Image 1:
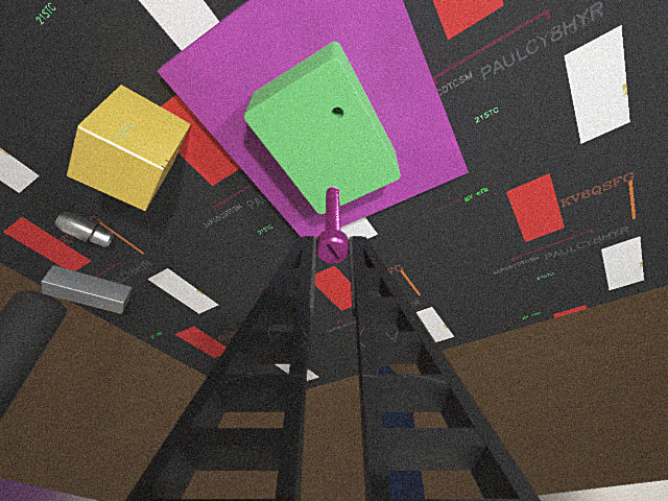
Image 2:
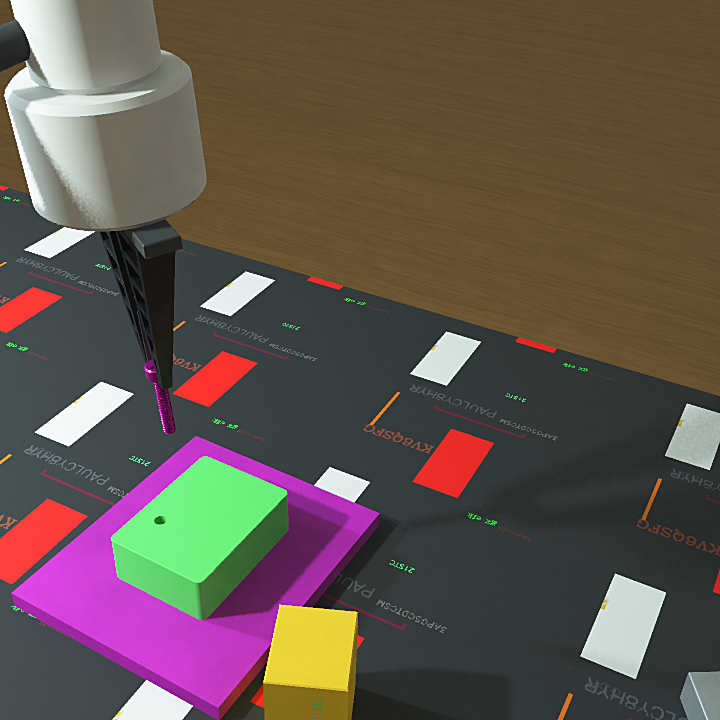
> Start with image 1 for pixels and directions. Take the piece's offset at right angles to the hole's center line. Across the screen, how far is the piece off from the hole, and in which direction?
2 mm to the left
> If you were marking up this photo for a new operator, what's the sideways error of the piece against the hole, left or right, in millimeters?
Left, 2 mm
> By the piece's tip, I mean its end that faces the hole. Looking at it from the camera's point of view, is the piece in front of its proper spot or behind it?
behind
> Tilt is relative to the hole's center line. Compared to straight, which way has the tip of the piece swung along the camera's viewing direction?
Away from the camera
